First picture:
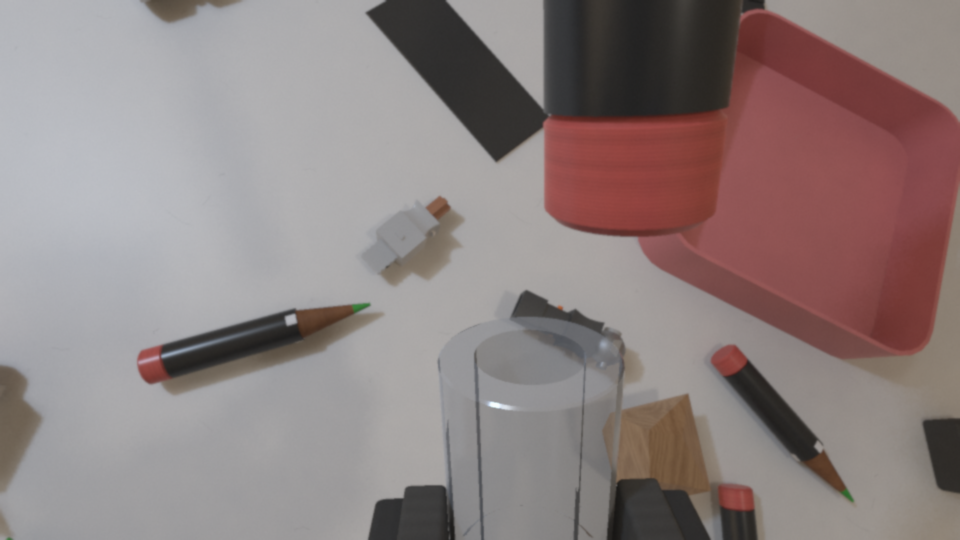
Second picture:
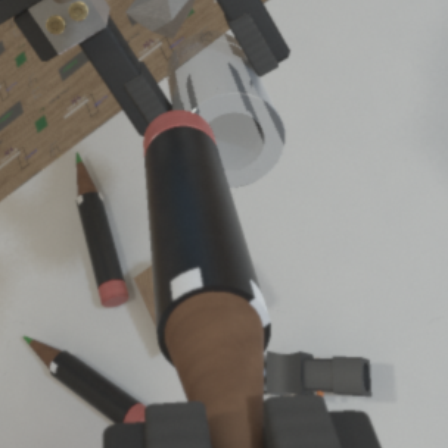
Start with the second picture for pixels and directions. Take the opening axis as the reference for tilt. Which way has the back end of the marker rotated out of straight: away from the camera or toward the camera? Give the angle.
Toward the camera, 3°
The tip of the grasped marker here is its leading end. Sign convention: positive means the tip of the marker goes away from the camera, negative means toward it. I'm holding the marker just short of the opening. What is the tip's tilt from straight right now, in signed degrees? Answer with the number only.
3
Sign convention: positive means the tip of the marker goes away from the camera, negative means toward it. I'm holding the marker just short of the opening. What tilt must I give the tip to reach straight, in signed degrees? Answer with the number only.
-3
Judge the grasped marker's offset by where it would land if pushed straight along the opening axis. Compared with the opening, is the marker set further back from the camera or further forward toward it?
Further forward
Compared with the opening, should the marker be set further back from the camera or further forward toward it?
Further back
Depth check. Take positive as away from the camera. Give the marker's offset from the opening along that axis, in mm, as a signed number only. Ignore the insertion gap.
-18.2
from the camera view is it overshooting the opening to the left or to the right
to the left
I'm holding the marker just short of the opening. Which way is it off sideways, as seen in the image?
Left.
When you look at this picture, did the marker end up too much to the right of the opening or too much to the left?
left
